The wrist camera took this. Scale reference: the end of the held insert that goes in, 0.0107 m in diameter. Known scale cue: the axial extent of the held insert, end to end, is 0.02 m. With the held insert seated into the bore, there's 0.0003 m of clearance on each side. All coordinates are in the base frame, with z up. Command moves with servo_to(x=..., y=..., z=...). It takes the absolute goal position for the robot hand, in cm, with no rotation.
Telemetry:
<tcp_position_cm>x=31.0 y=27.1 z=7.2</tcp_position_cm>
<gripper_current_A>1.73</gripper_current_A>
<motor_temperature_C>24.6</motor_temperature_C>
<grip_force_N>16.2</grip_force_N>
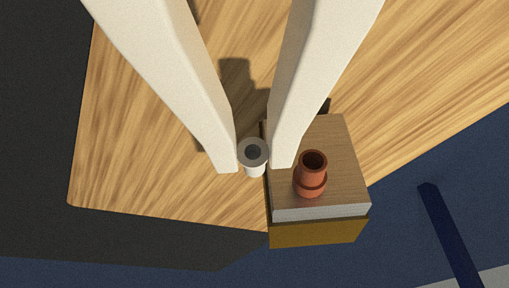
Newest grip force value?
16.2 N

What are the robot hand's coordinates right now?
x=31.0 y=27.1 z=7.2
